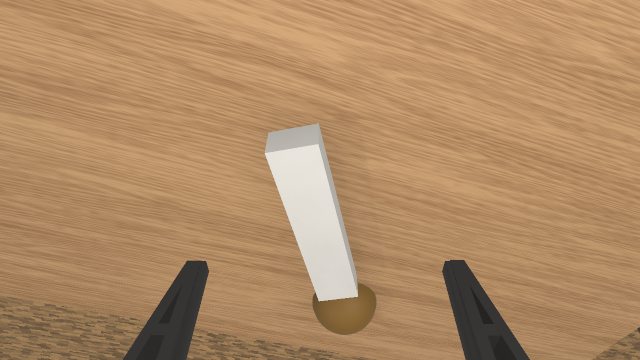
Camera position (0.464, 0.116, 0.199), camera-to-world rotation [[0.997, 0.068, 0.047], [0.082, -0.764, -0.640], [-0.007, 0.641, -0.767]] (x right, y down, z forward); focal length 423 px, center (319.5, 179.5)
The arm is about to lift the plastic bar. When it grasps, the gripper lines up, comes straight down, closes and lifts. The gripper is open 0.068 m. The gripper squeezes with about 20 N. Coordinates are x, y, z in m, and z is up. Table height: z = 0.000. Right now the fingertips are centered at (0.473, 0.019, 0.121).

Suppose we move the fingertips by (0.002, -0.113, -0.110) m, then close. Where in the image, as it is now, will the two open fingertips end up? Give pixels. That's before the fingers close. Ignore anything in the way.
(260, 242) and (363, 242)

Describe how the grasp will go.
It's held firmly, and lifts cleanly.
